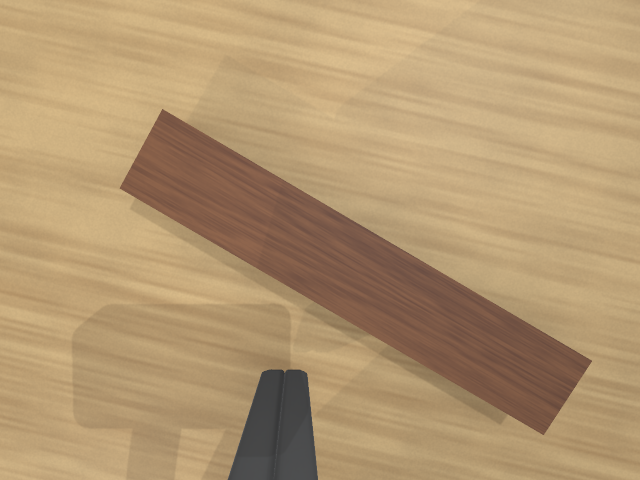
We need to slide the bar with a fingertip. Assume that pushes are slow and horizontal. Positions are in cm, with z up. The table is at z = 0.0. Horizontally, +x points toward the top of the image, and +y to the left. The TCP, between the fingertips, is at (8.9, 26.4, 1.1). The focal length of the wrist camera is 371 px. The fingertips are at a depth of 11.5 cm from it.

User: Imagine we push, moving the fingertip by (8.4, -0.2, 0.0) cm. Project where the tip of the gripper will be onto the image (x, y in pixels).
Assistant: (289, 102)

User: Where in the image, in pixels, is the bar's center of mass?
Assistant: (353, 270)

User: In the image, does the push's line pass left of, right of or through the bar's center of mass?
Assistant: Left of it

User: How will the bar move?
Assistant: It slides, and turns clockwise by about 35° (seen from above).
